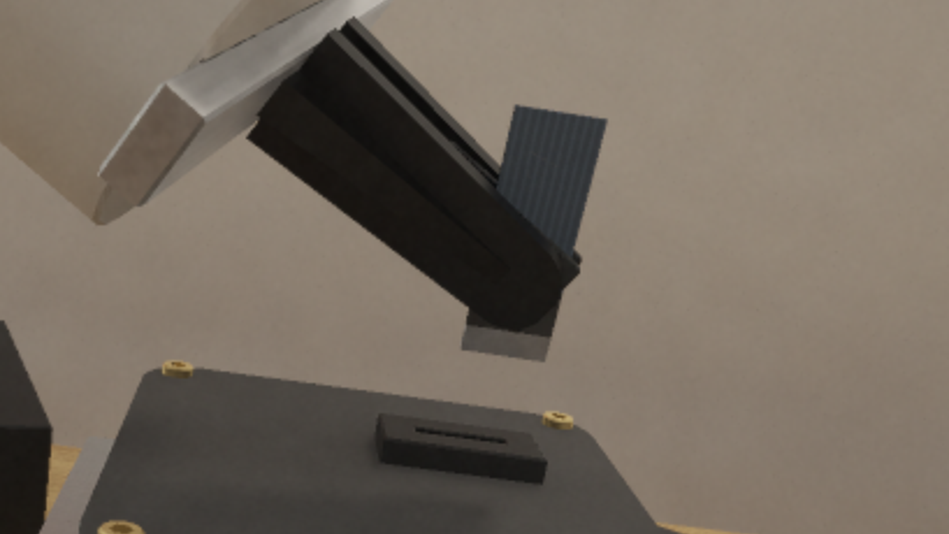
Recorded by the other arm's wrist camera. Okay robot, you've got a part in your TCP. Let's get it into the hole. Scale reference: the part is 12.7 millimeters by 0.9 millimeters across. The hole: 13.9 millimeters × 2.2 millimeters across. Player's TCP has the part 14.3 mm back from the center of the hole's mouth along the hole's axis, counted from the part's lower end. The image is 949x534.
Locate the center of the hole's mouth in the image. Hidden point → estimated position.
(460, 435)
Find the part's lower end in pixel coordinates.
(502, 354)
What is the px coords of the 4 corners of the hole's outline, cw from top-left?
(415, 427), (504, 439), (506, 443), (416, 431)
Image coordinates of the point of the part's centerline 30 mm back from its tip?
(550, 157)
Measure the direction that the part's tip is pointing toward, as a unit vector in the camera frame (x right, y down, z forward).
[-0.14, 0.88, 0.45]
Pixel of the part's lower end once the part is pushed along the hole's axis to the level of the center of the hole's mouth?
(484, 445)
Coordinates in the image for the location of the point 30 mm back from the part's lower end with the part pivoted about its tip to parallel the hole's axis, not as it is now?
(542, 150)
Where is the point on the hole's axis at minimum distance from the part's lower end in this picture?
(477, 345)
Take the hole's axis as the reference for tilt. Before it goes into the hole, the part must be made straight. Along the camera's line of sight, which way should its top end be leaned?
Away from the camera
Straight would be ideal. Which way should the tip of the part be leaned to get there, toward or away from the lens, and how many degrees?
Toward the lens, 10°
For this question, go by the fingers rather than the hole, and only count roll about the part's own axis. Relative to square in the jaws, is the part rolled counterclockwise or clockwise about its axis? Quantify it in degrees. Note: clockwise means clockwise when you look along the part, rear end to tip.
counterclockwise, 12 degrees
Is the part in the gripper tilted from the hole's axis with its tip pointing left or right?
left
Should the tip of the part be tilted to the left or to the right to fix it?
The tip should be tilted to the right.
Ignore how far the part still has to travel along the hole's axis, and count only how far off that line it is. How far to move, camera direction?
3.2 mm away from the camera.
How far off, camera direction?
3.2 mm too close to the camera.
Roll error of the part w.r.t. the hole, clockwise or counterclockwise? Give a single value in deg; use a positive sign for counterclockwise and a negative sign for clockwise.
-1
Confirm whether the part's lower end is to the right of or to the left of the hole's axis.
right
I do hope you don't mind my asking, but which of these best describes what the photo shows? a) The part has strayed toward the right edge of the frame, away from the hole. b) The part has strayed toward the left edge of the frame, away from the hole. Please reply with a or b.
a
